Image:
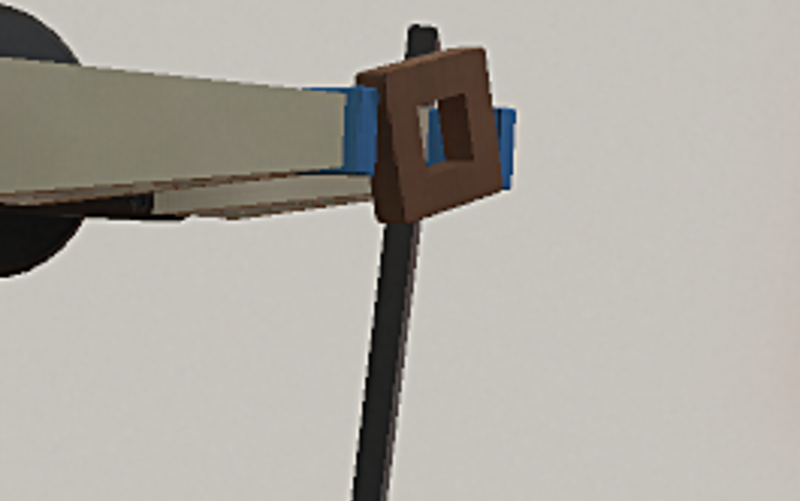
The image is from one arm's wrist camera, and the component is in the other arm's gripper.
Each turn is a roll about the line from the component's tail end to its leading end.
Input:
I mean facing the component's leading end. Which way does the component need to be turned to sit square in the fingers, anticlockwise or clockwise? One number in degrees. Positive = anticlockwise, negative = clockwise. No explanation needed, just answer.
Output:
-17
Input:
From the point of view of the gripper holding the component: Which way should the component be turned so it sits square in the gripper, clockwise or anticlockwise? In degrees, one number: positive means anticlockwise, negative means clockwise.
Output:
17
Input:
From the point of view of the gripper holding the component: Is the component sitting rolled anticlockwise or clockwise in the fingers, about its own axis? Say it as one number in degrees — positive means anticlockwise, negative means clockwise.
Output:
-17
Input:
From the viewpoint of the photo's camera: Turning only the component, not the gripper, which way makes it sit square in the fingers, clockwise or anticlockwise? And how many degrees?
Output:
Clockwise, 17°
